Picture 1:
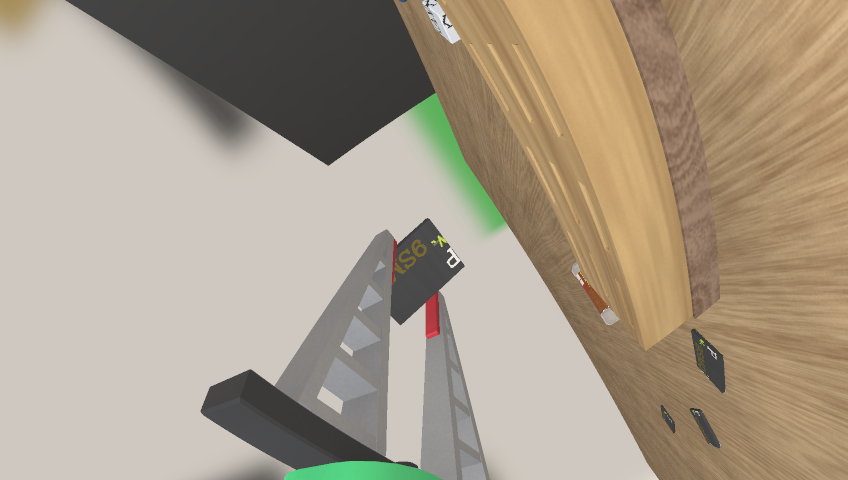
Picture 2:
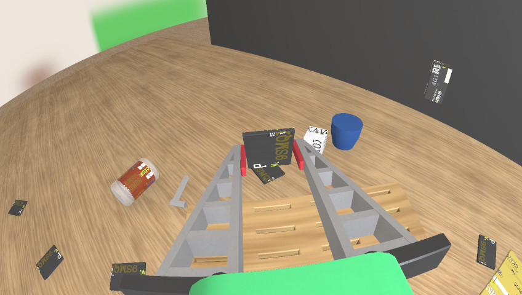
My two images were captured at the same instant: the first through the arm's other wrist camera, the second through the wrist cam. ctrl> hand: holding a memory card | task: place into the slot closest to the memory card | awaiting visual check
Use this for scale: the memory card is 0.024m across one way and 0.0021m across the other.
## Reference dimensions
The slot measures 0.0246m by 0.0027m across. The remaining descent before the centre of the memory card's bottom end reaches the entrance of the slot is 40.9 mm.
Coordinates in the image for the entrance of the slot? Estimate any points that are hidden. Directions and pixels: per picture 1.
(543, 177)

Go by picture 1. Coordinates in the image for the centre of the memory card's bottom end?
(446, 242)

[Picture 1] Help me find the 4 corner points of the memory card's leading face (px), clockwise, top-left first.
(427, 217), (429, 218), (465, 265), (462, 264)

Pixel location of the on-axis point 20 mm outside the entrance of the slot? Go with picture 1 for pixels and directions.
(495, 208)

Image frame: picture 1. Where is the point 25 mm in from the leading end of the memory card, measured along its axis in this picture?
(394, 290)

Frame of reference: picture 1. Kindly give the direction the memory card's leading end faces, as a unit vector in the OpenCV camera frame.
[0.73, -0.67, 0.12]

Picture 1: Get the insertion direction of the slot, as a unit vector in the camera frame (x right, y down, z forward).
[0.83, -0.54, -0.13]

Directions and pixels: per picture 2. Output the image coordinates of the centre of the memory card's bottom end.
(269, 165)

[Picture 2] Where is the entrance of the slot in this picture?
(272, 207)

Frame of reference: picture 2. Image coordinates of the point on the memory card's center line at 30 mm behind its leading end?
(268, 134)

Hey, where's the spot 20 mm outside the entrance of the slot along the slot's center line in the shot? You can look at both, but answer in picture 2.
(272, 189)

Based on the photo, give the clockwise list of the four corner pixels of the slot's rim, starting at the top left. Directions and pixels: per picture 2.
(254, 208), (289, 204), (290, 207), (254, 211)

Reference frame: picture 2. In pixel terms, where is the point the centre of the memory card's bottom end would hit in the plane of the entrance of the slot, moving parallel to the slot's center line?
(270, 207)

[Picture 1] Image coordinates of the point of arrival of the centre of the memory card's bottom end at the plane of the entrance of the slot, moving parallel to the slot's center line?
(543, 180)

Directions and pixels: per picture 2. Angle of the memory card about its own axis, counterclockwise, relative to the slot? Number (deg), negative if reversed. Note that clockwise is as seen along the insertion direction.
0

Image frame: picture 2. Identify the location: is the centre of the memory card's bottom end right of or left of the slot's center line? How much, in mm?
left, 1 mm

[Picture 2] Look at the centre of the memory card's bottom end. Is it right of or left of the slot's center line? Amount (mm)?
left, 1 mm

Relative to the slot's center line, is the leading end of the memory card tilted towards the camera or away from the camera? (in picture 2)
away

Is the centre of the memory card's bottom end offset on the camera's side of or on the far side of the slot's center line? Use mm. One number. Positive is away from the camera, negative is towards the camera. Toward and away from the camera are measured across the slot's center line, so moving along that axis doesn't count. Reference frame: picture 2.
0

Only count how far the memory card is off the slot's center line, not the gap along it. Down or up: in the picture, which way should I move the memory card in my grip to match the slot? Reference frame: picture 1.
up
